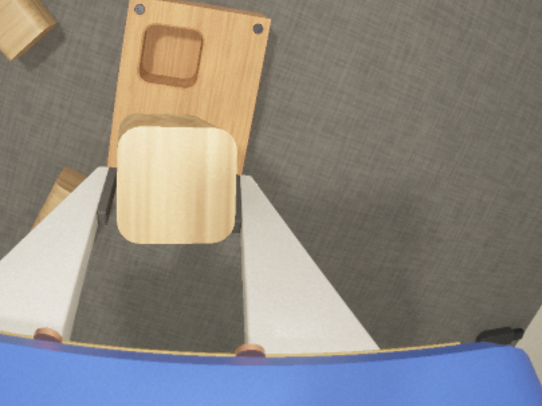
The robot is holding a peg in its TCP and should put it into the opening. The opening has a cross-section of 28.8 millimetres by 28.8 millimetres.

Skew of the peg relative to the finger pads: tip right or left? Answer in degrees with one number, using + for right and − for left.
-9

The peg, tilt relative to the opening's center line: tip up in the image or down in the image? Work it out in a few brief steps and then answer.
Tip at (162, 157)
30 mm back along its center line: (170, 173)
If it were straight, that would be at (158, 195)
The difference has a component of 20.4 px up in the image
At about 3.36 px/mm, that's 20.4 / 3.36 = 6.1 mm
Its back end leans asin(6.1 / 30) = 12° that way, so its tip points down in the image
Answer: down

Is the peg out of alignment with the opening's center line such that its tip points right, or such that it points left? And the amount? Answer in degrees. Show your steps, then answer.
Tip at (162, 157)
30 mm back along its center line: (170, 173)
If it were straight, that would be at (158, 195)
The difference has a component of 13.1 px right
At about 3.68 px/mm, that's 13.1 / 3.68 = 3.6 mm
Its back end leans asin(3.6 / 30) = 7° that way, so its tip points left
Answer: left, 7°

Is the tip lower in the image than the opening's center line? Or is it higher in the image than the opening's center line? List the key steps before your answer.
Tip at (162, 157), opening at (170, 57)
Gap along the axis ≈ 87.7 mm
Pushed straight in, it lands at (169, 94)
Its miss has a component of 37.7 px down in the image
Scale that way ≈ 2.03 px/mm
Offset = 37.7 / 2.03 = 18.6 mm
Answer: lower

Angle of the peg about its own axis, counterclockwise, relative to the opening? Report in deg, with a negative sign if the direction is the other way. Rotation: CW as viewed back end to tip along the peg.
7

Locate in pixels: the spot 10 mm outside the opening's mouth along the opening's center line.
(170, 60)
